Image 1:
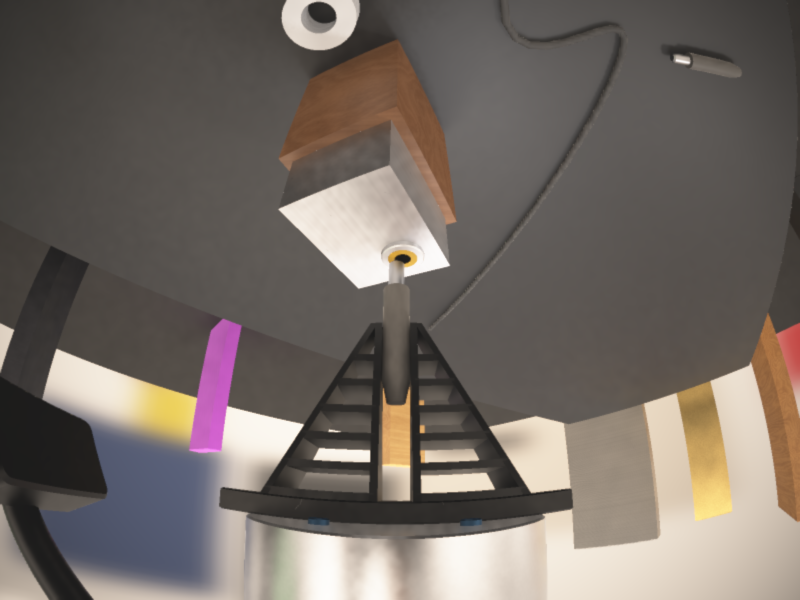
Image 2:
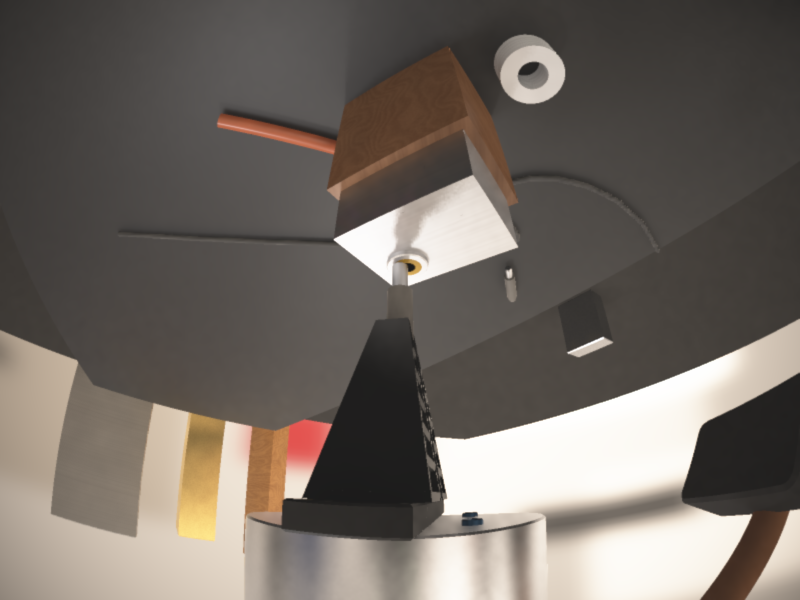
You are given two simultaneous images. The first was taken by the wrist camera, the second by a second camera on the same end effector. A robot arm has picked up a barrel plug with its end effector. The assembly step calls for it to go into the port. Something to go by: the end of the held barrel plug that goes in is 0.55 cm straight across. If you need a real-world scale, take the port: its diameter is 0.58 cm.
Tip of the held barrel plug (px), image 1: [396, 263]
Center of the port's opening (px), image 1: [402, 259]
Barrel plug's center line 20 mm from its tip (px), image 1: [396, 313]
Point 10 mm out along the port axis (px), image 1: [402, 283]
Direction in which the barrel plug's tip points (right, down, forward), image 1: [0.00, -0.86, 0.51]
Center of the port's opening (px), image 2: [407, 267]
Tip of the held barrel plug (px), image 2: [399, 265]
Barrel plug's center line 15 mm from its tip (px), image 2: [399, 301]
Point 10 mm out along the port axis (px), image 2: [407, 291]
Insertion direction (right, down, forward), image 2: [0.00, -0.86, 0.51]
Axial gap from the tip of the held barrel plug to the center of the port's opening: 0 mm
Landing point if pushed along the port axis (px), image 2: [399, 264]
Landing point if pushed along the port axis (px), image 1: [396, 263]
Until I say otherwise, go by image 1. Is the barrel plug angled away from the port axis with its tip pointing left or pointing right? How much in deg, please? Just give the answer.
0°
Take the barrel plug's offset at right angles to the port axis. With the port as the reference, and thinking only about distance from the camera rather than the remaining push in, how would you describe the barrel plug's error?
Further from the camera than the target
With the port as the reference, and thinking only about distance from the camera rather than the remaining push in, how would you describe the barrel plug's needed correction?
Closer to the camera
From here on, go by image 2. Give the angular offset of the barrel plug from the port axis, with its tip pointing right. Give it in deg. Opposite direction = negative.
0
